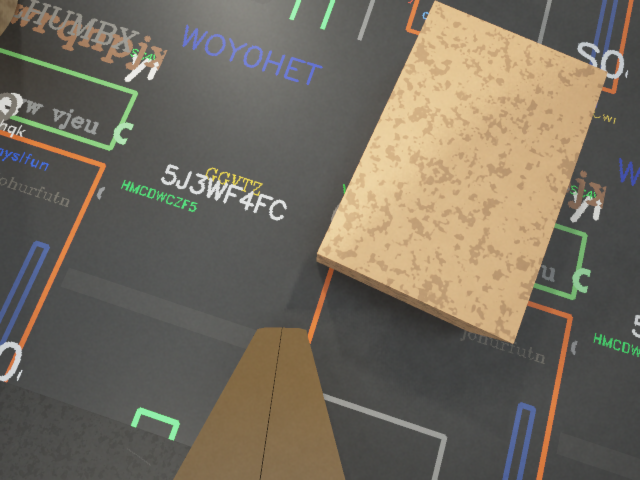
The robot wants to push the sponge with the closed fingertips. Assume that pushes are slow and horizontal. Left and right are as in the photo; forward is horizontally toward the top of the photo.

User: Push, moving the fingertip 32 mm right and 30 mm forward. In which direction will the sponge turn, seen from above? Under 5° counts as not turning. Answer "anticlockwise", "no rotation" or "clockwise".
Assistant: no rotation

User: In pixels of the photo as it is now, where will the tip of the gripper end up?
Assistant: (373, 249)
